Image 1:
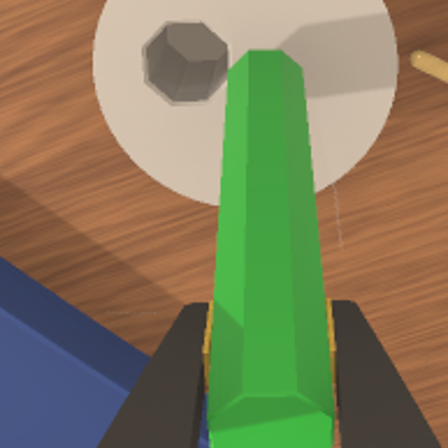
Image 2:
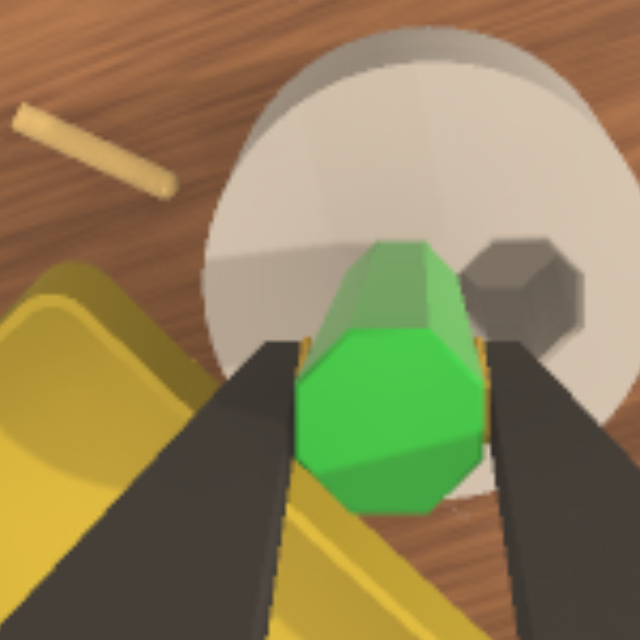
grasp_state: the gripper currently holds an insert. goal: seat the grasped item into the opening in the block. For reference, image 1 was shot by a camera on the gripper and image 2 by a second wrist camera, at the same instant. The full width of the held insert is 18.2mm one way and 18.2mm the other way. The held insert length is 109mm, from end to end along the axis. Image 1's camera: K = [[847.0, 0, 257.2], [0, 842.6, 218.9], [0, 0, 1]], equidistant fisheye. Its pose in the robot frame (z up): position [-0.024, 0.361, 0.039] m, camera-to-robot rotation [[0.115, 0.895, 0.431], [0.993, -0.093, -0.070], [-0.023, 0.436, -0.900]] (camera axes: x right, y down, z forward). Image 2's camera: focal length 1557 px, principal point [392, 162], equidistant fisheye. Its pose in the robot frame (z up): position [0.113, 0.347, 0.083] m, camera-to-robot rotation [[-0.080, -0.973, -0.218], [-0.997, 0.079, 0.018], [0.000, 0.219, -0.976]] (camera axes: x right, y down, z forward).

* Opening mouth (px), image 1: [187, 63]
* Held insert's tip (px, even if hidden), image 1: [265, 81]
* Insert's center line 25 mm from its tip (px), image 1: [266, 133]
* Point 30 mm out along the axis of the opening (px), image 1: [173, 99]
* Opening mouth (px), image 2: [517, 301]
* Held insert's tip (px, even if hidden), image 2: [401, 295]
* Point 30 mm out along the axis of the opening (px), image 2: [532, 361]
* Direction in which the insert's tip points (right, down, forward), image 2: [0.02, -0.03, 1.00]
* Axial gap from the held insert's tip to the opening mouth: 6.9 mm
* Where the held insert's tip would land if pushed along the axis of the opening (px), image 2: [400, 282]
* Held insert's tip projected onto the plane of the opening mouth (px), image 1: [266, 74]
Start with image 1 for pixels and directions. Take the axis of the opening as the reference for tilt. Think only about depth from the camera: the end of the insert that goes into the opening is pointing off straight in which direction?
Toward the camera
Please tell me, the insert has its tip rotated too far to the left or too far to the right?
Too far to the left.
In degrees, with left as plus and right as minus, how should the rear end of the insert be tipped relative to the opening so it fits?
+4°
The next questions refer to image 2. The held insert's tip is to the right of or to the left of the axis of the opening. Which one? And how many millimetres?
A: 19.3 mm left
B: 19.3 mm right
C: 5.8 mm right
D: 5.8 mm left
A
